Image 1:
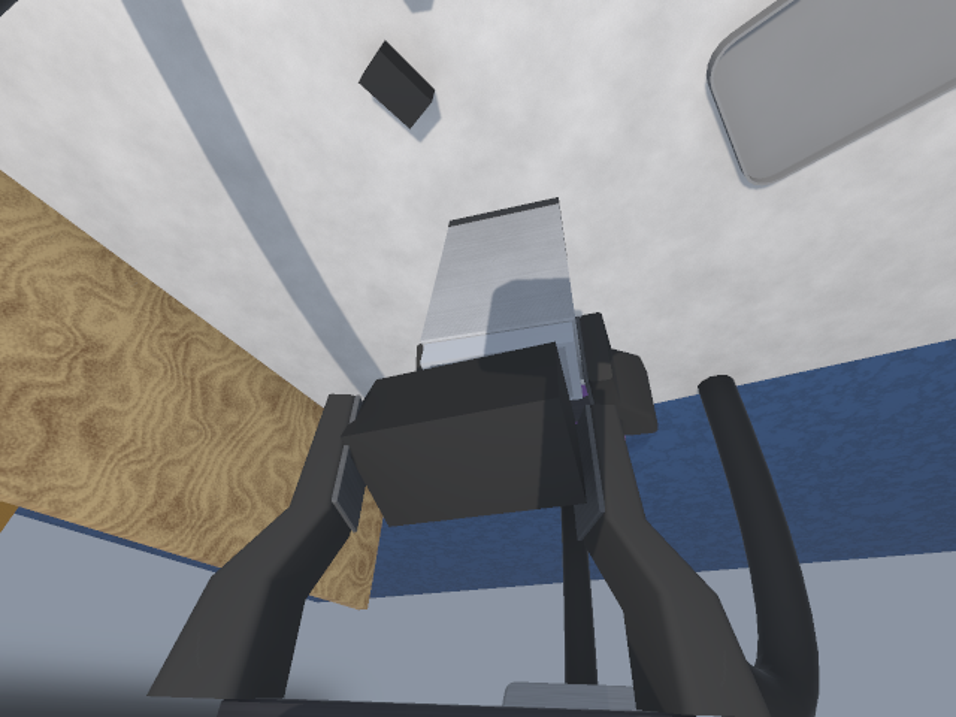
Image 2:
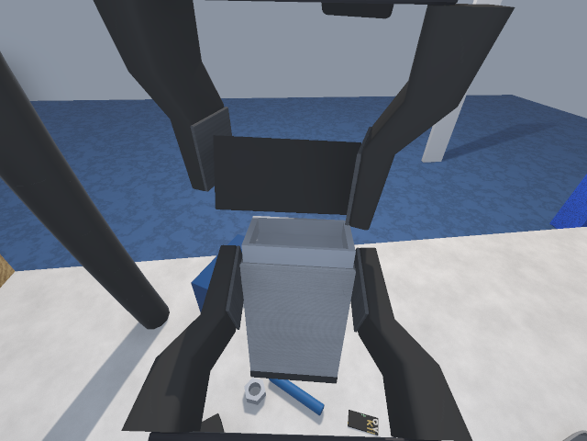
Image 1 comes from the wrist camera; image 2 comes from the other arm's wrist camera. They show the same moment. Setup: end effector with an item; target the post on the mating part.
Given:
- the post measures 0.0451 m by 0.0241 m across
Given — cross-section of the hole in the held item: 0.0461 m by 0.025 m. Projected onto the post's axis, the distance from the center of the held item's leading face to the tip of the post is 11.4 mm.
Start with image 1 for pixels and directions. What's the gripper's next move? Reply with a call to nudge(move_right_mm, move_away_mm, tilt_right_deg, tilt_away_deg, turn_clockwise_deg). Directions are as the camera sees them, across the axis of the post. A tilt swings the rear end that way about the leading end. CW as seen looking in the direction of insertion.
nudge(7.0, 1.2, 4, 15, 4)
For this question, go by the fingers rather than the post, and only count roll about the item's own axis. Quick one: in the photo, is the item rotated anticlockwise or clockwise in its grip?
It's rotated anticlockwise in its grip.
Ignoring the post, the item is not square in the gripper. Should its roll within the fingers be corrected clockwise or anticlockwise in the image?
Clockwise
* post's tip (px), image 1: (503, 381)
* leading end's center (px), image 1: (477, 406)
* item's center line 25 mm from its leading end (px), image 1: (464, 467)
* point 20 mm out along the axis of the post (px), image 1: (501, 435)
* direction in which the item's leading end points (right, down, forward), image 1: [0.12, -0.48, 0.87]
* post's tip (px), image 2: (299, 231)
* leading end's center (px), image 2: (285, 204)
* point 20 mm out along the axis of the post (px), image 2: (301, 189)
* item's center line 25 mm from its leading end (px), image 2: (287, 142)
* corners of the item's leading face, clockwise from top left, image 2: (215, 209), (232, 195), (339, 200), (353, 215)
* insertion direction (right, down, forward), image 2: [-0.02, 0.86, 0.50]
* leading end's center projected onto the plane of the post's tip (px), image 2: (285, 227)
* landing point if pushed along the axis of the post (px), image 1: (480, 377)
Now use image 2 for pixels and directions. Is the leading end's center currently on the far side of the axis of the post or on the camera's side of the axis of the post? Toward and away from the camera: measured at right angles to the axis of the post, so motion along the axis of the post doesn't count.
far side
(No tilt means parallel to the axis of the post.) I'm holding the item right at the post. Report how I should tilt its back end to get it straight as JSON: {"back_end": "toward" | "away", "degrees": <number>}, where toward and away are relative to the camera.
{"back_end": "toward", "degrees": 15.2}
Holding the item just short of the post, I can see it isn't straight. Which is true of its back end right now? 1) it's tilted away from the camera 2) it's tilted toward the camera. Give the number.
1
